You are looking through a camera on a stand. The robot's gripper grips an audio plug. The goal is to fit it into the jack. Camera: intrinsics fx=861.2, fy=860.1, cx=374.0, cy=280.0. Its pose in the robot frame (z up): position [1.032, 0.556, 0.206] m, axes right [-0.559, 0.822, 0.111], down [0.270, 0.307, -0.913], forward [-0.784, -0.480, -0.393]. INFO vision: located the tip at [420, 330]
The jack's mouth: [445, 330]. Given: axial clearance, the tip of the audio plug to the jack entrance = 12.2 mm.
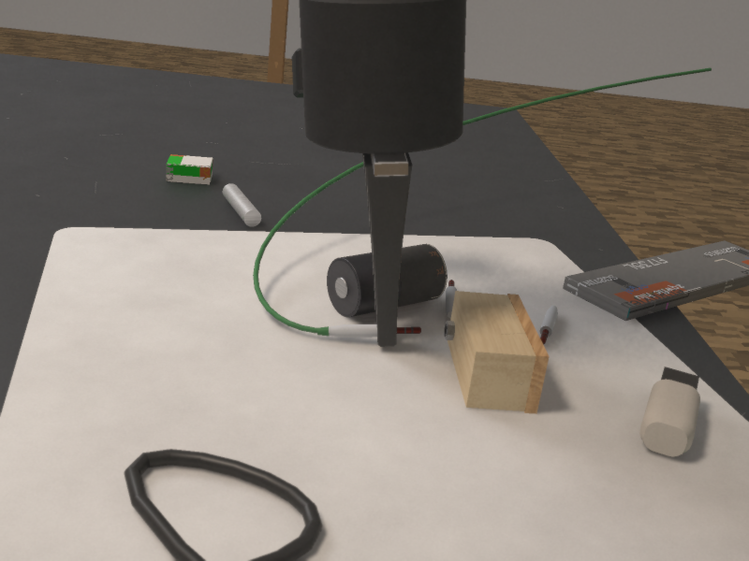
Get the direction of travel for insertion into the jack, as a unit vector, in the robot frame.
[-0.61, 0.80, 0.00]
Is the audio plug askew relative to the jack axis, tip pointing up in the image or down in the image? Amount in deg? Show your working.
Tip at [420, 330]
30 mm back along its center line: [363, 330]
If it were straight, that would be at [363, 325]
The difference has a component of 5.0 px down in the image
At about 1.94 px/mm, that's 5.0 / 1.94 = 2.6 mm
Its rear end leans asin(2.6 / 30) = 5° that way, so its tip points up in the image
Answer: 5° up
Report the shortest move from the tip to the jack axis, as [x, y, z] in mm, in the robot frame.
[2.2, 1.7, 2.5]
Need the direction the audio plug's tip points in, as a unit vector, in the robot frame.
[-0.60, 0.79, 0.10]
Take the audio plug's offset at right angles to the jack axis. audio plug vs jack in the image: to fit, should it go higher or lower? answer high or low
high
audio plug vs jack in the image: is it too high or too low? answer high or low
low
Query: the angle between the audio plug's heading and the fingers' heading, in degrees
88
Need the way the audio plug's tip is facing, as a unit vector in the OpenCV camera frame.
[1.00, -0.01, 0.05]
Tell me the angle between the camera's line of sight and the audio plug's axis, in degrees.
84
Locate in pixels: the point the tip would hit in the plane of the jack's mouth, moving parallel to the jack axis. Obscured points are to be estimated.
[444, 332]
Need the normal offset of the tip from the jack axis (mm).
3.8
